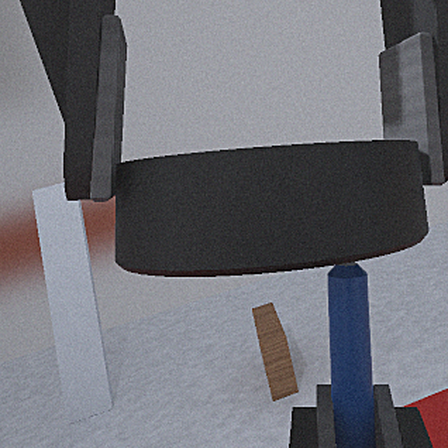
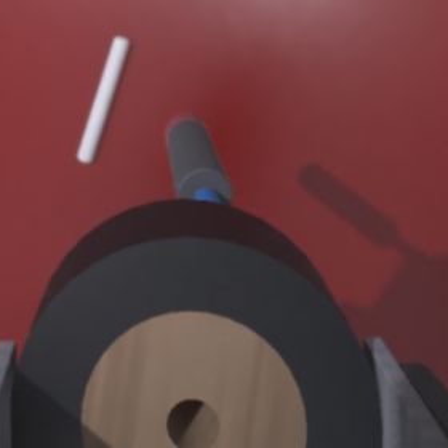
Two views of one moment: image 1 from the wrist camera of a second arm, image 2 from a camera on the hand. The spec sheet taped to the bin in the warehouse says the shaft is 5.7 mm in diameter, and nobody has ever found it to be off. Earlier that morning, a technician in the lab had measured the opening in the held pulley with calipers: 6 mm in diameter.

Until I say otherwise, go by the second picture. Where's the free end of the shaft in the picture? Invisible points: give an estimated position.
(253, 355)
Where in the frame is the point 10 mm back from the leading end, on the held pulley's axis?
(191, 408)
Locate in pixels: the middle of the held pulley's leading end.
(187, 353)
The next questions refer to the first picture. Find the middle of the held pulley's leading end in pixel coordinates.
(276, 245)
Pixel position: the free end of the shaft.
(346, 263)
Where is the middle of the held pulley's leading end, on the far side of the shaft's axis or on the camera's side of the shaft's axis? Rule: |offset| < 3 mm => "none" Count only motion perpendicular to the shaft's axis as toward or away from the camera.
none
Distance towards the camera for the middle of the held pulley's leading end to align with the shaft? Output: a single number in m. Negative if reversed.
-0.0005
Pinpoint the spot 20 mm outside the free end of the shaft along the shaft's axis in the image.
(340, 121)
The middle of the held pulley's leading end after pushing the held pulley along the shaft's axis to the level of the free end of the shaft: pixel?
(276, 266)
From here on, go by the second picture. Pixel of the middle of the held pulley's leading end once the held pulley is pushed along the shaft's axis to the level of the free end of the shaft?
(185, 339)
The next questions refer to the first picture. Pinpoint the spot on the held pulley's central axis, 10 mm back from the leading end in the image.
(272, 172)
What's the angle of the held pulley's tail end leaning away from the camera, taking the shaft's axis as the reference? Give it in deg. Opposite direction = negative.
+1
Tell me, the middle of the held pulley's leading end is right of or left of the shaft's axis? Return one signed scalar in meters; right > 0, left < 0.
-0.0099
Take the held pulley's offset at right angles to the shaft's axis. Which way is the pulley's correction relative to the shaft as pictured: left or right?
Right
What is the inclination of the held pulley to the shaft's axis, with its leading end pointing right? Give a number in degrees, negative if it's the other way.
+3
